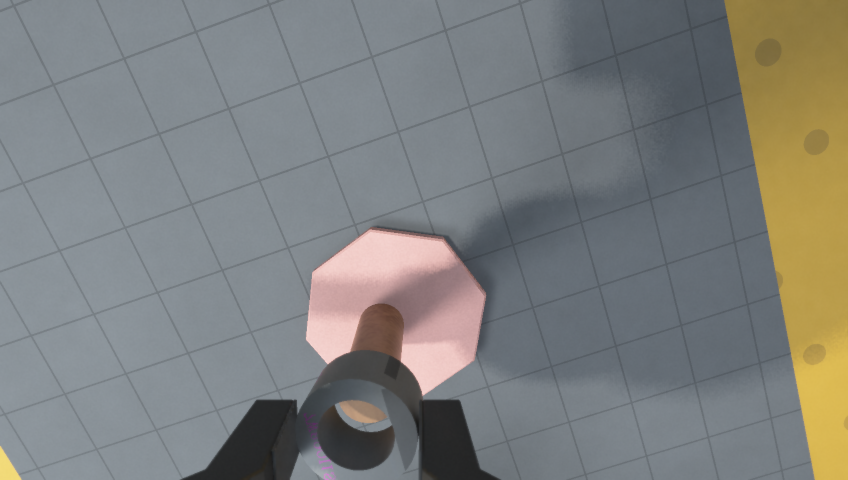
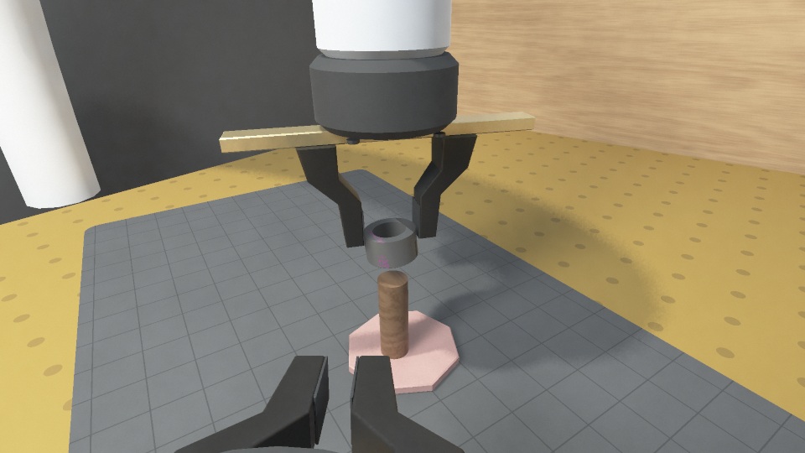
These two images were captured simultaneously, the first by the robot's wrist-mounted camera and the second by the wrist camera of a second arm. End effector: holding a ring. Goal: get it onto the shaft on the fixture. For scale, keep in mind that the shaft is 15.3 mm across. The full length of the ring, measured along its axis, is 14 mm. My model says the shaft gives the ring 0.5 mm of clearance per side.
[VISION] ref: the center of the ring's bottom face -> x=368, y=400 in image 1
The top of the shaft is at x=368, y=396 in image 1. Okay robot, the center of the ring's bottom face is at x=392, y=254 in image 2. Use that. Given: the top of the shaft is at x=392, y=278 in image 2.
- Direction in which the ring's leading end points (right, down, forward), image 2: [0.10, 0.89, 0.45]

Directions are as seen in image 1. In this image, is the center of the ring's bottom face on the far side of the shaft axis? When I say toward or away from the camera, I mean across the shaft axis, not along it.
No

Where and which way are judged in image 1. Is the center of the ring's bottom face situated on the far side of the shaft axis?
No

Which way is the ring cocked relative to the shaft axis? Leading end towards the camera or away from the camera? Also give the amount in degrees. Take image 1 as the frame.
0°

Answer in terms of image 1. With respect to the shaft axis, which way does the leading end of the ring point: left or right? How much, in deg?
5° right
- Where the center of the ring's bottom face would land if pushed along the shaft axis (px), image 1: x=372, y=377
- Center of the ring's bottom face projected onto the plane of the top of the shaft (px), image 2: x=393, y=272
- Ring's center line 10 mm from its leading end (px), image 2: x=390, y=237
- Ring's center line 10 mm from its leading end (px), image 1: x=359, y=424
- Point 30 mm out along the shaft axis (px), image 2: x=391, y=224
